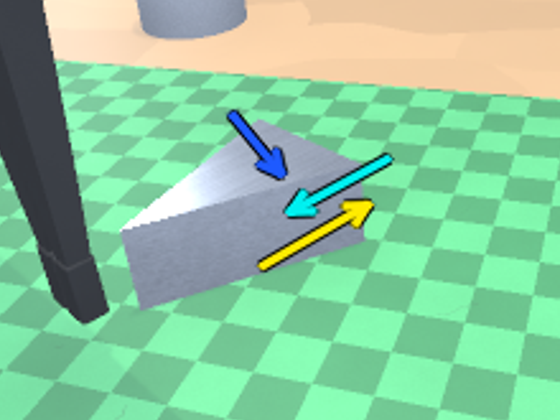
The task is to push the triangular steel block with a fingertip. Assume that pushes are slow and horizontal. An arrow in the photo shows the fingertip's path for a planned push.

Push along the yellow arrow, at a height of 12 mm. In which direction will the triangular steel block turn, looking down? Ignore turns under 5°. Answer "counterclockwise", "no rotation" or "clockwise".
counterclockwise

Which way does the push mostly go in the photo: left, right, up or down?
right

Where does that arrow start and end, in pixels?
From [262, 265] to [368, 204]
